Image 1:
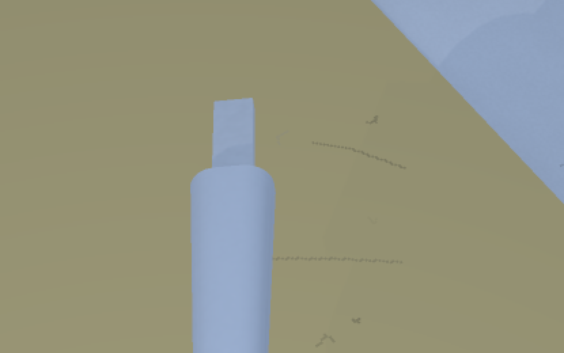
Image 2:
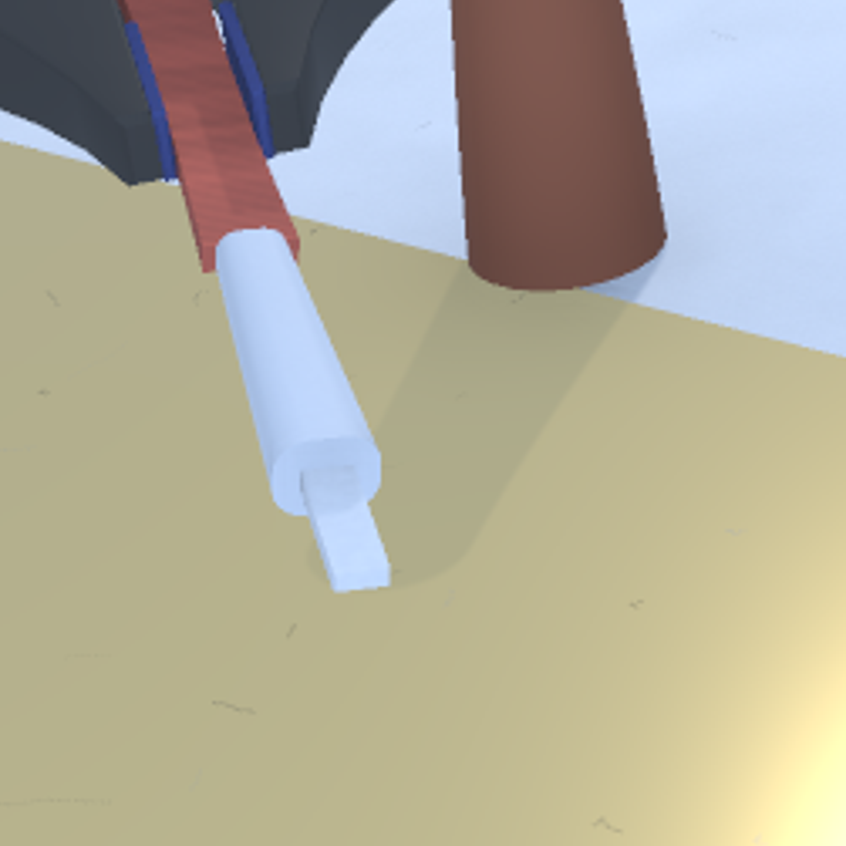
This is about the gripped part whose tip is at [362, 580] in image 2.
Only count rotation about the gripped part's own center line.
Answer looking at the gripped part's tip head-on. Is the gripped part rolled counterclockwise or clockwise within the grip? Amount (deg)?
clockwise, 8.3°
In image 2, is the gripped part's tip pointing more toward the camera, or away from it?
toward
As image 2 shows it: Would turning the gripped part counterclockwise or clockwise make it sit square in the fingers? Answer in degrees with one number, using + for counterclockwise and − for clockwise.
+8.3
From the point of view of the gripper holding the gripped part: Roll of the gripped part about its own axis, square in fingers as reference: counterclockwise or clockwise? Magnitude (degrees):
counterclockwise, 8.3°
